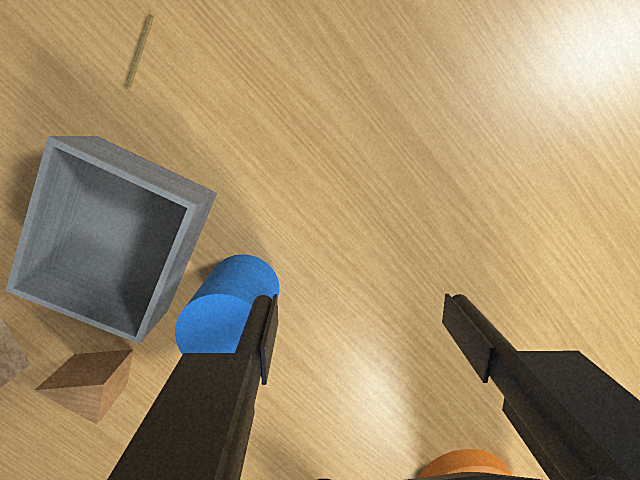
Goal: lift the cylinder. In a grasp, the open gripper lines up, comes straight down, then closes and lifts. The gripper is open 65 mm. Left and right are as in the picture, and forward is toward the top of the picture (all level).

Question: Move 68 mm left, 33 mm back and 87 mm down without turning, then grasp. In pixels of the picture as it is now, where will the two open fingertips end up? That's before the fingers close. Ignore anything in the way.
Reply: (188, 293) and (288, 292)

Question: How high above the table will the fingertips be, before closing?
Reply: 38 mm

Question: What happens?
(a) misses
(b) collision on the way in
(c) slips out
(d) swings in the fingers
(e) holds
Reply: e

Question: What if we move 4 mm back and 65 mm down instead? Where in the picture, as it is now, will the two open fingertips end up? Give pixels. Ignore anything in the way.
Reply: (289, 261) and (402, 261)

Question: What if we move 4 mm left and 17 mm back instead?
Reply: (268, 346) and (428, 345)

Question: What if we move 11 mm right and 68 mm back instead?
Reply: (307, 445) and (452, 444)

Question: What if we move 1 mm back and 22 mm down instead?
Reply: (283, 286) and (426, 286)

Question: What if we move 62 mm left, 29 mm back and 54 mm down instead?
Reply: (177, 310) and (294, 309)

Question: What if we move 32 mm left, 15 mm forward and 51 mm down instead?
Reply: (224, 237) and (349, 237)

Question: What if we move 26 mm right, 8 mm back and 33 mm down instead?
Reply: (337, 290) and (470, 290)

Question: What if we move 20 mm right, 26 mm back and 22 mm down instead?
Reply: (326, 336) and (462, 335)
